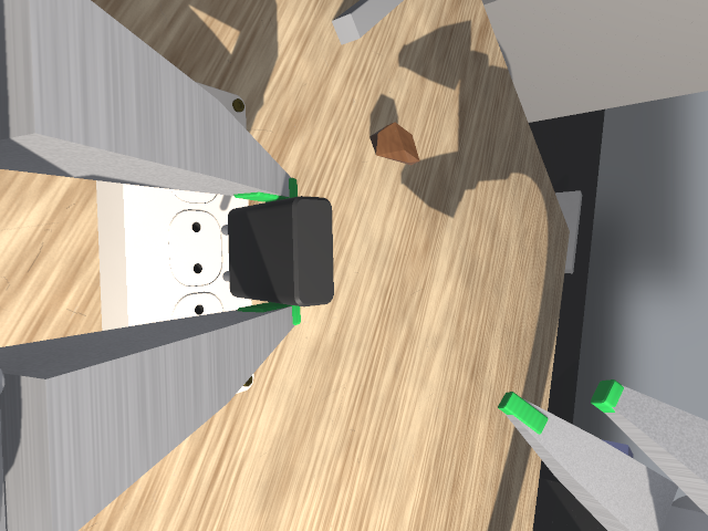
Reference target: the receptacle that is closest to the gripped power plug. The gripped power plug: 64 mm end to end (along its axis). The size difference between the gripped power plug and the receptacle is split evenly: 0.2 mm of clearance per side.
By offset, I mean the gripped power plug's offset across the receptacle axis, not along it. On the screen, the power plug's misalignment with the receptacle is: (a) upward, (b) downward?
(b) downward
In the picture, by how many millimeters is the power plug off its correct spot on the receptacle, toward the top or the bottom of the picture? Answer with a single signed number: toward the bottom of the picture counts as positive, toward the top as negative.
+3 mm
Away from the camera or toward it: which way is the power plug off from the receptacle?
toward
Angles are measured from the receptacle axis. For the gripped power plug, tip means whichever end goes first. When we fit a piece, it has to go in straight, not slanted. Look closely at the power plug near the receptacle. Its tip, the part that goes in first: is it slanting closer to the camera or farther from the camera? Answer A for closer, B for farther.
B
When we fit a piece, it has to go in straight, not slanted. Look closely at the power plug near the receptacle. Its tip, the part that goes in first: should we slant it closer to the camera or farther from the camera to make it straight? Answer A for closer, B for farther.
A
